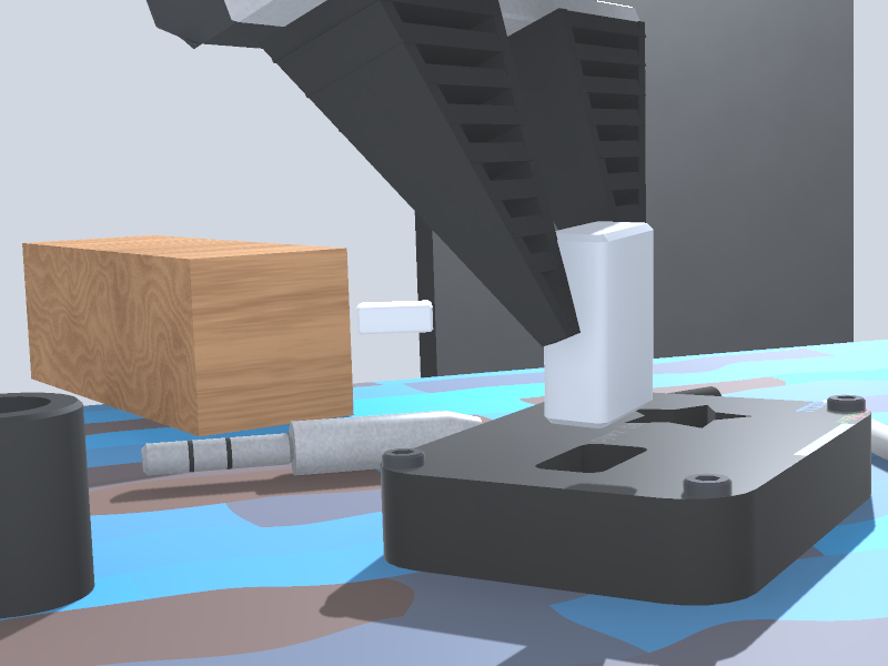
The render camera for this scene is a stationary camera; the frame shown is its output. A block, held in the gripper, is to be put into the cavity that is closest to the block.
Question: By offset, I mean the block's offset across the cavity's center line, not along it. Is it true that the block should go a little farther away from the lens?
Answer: Yes

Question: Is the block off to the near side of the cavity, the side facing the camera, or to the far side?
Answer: near

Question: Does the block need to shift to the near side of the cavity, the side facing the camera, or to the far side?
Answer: far

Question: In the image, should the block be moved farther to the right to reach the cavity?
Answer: No

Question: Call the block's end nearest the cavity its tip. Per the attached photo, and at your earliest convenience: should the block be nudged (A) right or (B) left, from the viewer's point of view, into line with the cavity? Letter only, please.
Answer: B

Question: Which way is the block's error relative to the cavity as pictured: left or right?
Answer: Right

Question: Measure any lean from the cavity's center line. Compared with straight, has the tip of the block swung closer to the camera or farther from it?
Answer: farther

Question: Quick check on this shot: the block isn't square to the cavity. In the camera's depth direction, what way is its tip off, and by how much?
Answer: Away from the camera, 3°

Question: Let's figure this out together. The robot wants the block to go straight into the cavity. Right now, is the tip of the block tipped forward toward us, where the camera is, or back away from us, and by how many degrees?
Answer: Back away from us, 3 degrees.
